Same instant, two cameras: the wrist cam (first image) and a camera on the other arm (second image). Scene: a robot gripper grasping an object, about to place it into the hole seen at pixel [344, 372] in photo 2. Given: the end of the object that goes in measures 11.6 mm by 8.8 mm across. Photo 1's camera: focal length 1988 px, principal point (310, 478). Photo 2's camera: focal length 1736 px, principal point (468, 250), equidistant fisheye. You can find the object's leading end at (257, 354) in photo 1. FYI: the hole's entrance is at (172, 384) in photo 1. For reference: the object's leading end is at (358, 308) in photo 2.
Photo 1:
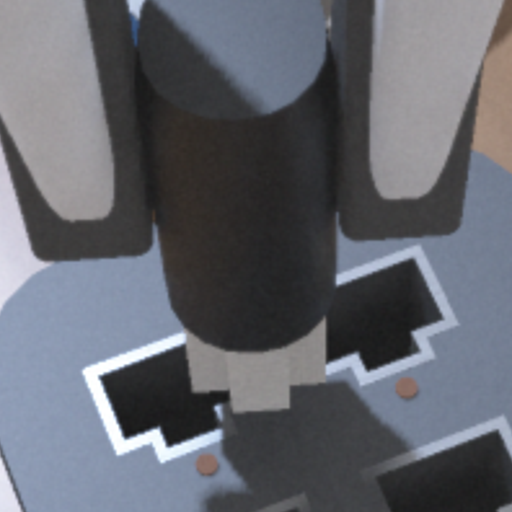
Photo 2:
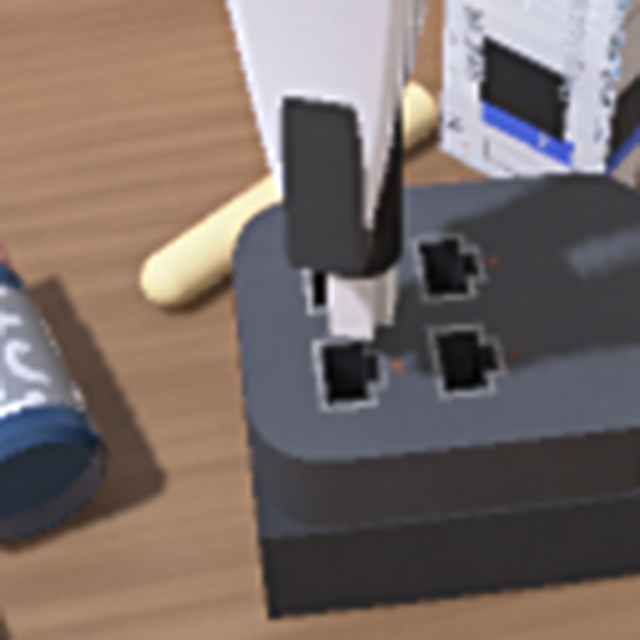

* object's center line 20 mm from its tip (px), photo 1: (248, 244)
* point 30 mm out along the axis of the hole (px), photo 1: (145, 225)
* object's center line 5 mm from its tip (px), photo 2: (357, 288)
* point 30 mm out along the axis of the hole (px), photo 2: (341, 250)
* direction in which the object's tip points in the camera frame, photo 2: [-0.03, 0.65, 0.76]
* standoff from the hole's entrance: 6.7 mm
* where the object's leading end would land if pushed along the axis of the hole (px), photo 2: (358, 334)
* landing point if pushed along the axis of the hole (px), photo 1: (259, 385)
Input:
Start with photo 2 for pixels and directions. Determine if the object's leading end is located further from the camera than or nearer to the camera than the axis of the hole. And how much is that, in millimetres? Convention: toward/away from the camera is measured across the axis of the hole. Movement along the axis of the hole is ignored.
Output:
7.5 mm further
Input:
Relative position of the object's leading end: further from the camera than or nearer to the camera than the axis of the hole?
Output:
further
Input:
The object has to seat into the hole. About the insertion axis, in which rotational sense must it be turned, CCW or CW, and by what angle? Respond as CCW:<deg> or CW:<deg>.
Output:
CCW:18
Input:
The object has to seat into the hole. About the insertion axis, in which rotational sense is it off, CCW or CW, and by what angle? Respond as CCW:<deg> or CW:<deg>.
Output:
CW:18
